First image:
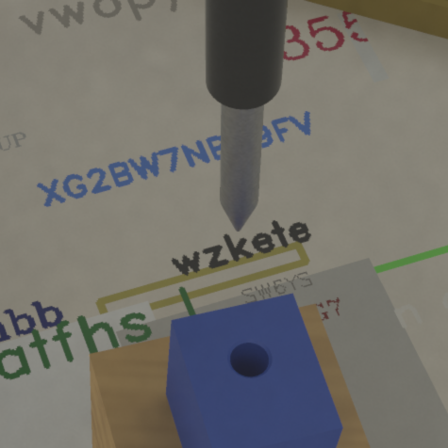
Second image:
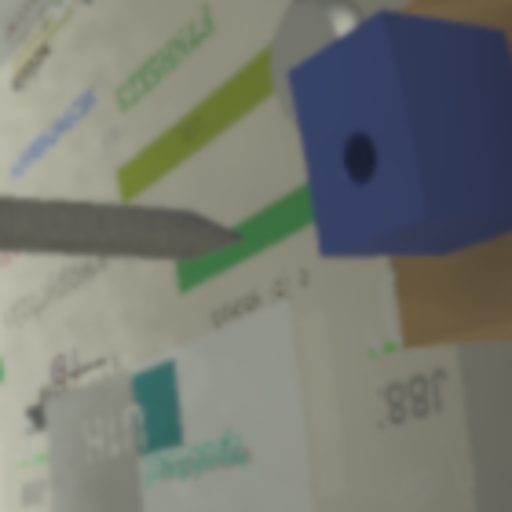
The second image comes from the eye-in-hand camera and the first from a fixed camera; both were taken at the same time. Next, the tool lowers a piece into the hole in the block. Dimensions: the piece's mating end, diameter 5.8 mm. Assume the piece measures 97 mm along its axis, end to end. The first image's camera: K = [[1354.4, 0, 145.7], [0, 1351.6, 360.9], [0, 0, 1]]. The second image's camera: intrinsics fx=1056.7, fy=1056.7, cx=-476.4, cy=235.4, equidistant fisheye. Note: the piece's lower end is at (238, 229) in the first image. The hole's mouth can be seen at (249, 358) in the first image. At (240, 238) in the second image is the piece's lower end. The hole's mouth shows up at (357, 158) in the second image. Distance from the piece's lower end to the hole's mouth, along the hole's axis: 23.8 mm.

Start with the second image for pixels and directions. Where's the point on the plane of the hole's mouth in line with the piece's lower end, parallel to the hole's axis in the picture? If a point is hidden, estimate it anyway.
(375, 238)
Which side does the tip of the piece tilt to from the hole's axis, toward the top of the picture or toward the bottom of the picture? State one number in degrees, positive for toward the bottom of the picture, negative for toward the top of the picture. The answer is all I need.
3
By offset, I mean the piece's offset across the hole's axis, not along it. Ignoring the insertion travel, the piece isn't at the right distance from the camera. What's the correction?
Move it farther from the camera.
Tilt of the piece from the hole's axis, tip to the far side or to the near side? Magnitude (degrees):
far side, 4°
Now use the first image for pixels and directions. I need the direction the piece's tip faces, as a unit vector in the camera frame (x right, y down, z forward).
[0.04, 0.44, 0.90]
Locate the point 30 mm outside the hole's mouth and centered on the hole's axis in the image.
(267, 262)
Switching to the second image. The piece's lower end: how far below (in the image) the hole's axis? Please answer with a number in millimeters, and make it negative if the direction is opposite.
10
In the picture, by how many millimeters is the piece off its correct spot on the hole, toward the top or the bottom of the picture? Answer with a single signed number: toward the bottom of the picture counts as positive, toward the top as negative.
+10 mm
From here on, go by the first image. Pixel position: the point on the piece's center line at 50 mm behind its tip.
(245, 18)
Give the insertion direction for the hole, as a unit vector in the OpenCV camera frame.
[-0.02, 0.48, 0.88]
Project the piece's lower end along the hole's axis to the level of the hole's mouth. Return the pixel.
(226, 306)
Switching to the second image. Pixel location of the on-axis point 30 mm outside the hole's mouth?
(183, 151)
